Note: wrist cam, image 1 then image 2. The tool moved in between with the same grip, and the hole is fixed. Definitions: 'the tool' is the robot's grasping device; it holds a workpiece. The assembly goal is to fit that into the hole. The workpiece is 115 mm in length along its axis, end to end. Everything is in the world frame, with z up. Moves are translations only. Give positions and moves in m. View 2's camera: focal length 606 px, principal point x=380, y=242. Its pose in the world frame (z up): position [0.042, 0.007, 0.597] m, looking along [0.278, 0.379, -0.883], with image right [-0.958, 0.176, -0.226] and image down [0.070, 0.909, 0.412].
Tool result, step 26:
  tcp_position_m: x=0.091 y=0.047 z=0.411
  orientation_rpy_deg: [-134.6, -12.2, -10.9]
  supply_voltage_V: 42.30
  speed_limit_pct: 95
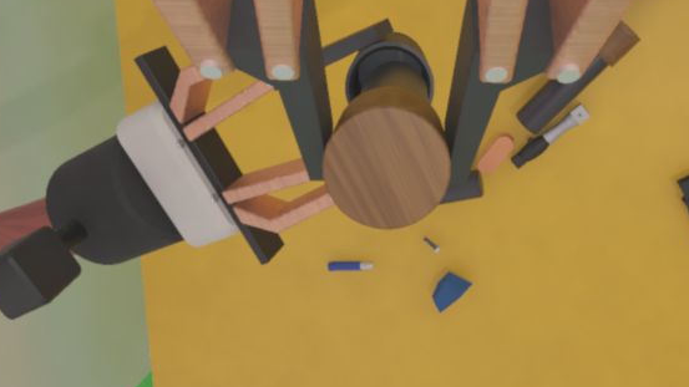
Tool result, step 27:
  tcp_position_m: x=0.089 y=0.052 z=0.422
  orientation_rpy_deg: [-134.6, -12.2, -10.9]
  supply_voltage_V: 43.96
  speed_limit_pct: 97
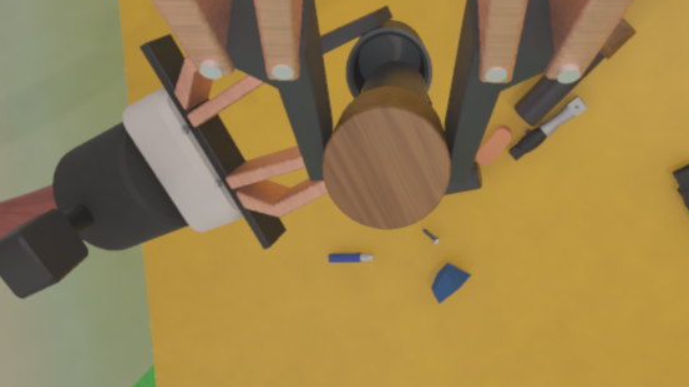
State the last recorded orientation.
[-134.6, -12.2, -10.9]
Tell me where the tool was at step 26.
x=0.091 y=0.047 z=0.411
